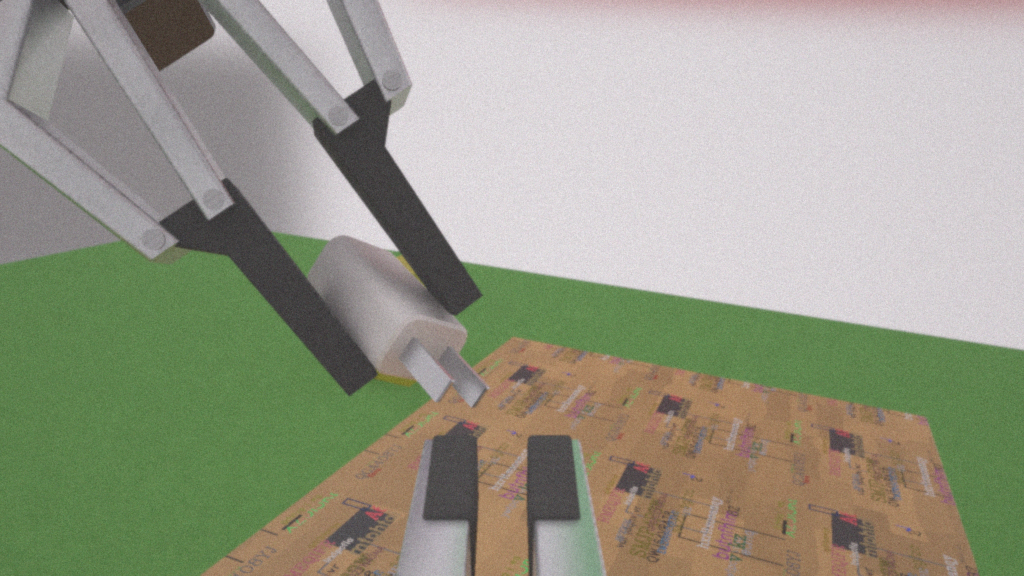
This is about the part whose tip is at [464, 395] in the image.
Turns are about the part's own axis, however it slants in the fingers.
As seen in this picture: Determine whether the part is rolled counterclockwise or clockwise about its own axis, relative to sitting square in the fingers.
Counterclockwise

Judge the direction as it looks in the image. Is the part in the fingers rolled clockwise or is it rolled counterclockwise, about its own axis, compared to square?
Counterclockwise

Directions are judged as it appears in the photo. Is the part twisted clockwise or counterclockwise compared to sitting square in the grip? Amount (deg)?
Counterclockwise, 28 degrees

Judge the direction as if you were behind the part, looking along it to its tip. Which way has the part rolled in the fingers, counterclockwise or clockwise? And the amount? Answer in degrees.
Clockwise, 28 degrees
